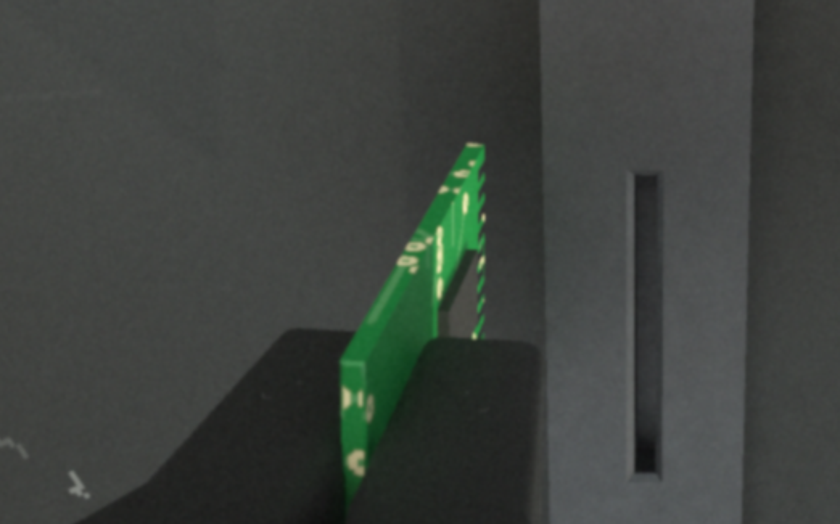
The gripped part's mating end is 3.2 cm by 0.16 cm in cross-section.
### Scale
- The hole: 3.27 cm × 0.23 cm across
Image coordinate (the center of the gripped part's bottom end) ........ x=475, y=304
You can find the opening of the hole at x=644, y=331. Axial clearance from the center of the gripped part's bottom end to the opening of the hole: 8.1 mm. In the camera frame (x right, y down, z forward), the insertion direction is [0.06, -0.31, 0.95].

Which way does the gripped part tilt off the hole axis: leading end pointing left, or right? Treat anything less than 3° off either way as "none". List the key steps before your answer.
Leading end at x=475, y=304
10 mm back along its center line: x=457, y=347
If it were straight, that would be at x=457, y=347
The difference has a component of 0.1 px right
At about 11.28 px/mm, that's 0.1 / 11.28 = 0.0 mm
Its back end leans asin(0.0 / 10) = 0° that way
Answer: none
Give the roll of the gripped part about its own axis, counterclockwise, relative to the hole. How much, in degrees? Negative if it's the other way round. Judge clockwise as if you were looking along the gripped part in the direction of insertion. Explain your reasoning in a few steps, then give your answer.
Across its leading end, its midline runs from x=467, y=304 to x=484, y=305
Matched to the hole, that would run from x=467, y=304 to x=484, y=304
So it's rolled about 2° clockwise
Answer: -2
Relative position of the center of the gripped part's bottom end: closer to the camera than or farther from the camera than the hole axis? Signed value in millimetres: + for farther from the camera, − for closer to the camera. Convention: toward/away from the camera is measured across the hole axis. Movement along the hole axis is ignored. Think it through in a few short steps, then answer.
Leading end at x=475, y=304, hole at x=644, y=331
Gap along the axis ≈ 8.1 mm
Pushed straight in, it lands at x=488, y=273
Its miss has a component of 14.4 px closer to the camera
Scale that way ≈ 9.19 px/mm
Offset = 14.4 / 9.19 = 1.6 mm
Answer: -1.6
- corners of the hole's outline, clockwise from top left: x=633, y=176, x=656, y=177, x=655, y=476, x=633, y=476
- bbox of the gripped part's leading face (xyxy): [467, 143, 484, 455]
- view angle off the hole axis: 24°
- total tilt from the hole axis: 0°
